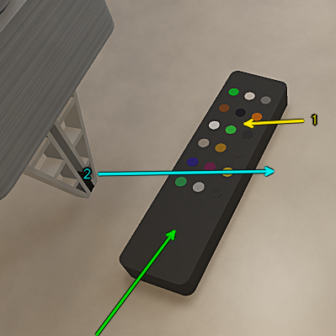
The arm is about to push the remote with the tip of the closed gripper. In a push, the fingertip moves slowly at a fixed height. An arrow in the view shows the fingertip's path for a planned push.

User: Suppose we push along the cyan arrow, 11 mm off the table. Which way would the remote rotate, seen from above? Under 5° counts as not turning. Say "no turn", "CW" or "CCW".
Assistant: CCW
